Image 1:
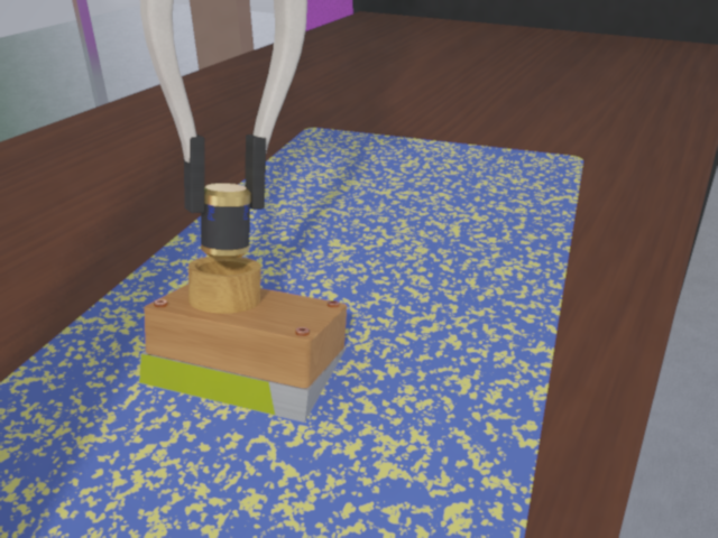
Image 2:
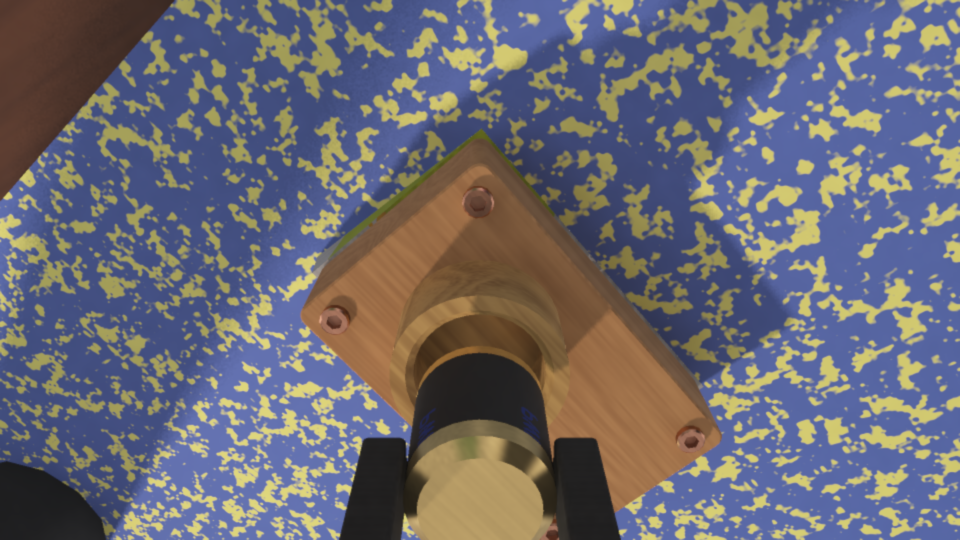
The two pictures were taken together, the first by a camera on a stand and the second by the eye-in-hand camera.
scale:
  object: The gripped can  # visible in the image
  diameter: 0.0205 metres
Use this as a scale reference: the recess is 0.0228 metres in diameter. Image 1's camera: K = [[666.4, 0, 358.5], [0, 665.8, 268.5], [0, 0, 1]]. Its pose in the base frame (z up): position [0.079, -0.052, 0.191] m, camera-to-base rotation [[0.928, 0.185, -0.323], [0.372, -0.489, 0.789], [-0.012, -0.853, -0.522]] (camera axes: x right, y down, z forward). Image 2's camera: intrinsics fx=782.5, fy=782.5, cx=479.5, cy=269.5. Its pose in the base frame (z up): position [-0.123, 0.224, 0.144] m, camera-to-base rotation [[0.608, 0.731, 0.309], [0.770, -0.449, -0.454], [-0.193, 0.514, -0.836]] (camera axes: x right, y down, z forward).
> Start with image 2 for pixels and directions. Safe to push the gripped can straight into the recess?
Yes. It's lined up and straight, so push it straight in.
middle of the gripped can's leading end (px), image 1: (225, 253)
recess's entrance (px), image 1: (225, 265)
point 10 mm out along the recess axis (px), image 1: (225, 243)
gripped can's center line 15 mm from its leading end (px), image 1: (225, 219)
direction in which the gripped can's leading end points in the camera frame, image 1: [-0.07, 0.95, 0.30]
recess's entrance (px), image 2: (479, 378)
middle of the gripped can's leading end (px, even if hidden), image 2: (479, 395)
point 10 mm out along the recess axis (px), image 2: (479, 409)
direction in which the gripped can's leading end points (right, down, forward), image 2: [0.00, -0.37, 0.93]
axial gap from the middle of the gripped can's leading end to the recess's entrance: 5.6 mm
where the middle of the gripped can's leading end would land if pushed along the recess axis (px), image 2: (479, 378)
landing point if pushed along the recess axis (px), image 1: (225, 265)
